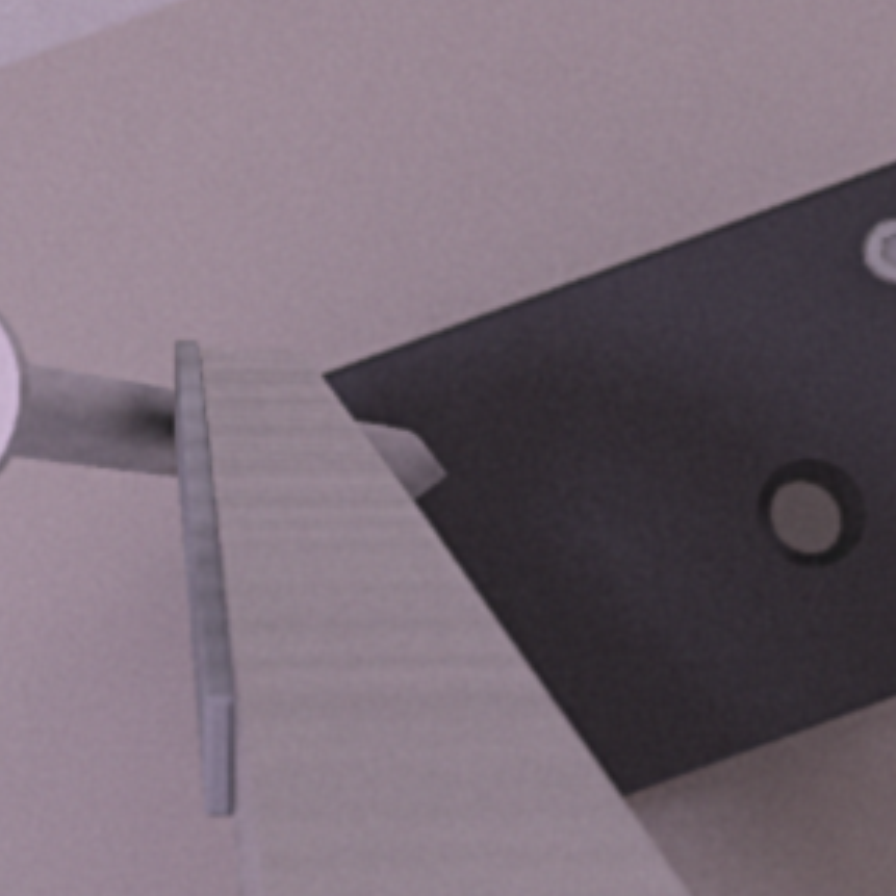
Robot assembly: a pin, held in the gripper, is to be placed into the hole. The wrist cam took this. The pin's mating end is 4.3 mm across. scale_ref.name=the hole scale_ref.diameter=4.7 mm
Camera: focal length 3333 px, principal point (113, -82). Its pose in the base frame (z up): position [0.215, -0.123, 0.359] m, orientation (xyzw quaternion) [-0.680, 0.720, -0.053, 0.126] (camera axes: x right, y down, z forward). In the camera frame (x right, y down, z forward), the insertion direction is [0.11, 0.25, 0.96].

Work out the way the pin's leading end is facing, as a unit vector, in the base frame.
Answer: [0.00, -0.37, -0.93]
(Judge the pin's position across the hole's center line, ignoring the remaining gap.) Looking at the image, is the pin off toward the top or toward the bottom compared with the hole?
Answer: It's off toward the top of the image.
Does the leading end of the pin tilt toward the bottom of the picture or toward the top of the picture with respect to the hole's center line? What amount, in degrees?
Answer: 1.1° up
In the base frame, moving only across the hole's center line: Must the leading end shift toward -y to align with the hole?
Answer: Yes
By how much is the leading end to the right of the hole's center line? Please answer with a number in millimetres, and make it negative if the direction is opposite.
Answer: -22.7
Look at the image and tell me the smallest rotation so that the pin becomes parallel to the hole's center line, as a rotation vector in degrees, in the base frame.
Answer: [22, 0, 0]
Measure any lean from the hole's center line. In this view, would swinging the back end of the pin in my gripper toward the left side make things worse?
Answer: Yes
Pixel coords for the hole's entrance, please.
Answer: (811, 512)
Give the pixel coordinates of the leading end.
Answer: (439, 473)
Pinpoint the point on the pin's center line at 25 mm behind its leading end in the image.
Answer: (254, 445)
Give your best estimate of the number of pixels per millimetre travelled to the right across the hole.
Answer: 16.4
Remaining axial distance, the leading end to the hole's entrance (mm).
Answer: Can't tell exactly when looking along the axis: probably 10 to 32 mm. A look from the side would settle it.
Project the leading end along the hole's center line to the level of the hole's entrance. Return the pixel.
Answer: (443, 492)
